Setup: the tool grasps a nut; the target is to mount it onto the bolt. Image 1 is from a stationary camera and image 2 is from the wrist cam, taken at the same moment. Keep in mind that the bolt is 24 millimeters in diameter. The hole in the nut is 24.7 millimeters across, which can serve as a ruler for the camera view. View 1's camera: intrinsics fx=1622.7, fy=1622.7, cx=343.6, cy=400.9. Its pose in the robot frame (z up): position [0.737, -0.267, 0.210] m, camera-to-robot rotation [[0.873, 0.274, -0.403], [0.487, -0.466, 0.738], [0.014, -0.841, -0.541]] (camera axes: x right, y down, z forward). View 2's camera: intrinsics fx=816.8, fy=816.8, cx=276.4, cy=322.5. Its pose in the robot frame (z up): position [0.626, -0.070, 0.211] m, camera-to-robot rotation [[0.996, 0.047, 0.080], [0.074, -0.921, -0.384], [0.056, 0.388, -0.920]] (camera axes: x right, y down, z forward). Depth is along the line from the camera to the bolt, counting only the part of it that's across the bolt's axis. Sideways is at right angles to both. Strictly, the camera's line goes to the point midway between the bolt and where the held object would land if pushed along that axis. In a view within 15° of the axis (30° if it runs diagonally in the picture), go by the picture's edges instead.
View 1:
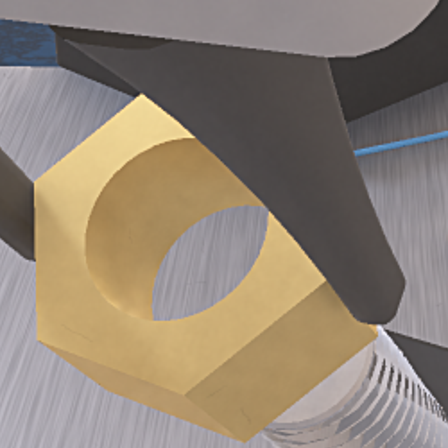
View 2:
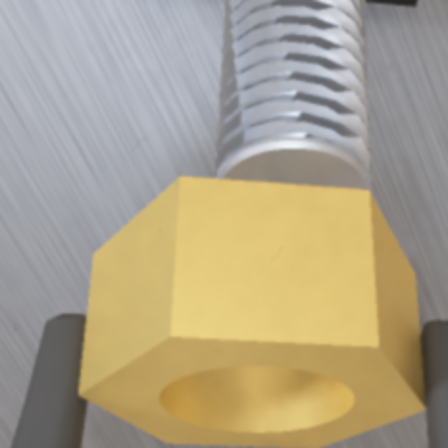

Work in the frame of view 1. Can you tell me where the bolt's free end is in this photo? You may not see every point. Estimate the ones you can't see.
x=294, y=350
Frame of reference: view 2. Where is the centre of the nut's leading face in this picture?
x=258, y=262
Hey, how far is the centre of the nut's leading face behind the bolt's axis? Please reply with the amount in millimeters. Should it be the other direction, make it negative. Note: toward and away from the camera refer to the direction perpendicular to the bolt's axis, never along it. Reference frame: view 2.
-2.6
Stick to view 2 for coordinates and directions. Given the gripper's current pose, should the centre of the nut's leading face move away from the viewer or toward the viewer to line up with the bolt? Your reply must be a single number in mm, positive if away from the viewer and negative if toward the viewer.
2.6
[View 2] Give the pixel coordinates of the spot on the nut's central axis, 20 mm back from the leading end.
x=256, y=399
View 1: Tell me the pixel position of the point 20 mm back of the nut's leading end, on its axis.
x=176, y=229
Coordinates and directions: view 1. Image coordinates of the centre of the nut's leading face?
x=235, y=289
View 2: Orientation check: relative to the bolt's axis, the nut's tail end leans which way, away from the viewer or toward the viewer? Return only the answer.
Away
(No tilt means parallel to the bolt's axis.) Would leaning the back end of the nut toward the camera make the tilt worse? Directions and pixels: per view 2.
No
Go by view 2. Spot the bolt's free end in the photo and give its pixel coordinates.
x=293, y=195
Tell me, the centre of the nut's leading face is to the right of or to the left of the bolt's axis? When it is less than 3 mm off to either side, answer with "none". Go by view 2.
Left
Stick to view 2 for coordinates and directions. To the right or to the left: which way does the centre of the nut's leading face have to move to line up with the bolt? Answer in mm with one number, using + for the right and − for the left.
4.8
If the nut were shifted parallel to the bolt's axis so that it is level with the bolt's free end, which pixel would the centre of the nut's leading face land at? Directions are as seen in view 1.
x=270, y=327
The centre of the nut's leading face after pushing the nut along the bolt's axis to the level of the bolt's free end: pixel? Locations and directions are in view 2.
x=260, y=184
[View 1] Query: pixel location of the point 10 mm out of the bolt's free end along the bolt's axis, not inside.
x=269, y=322
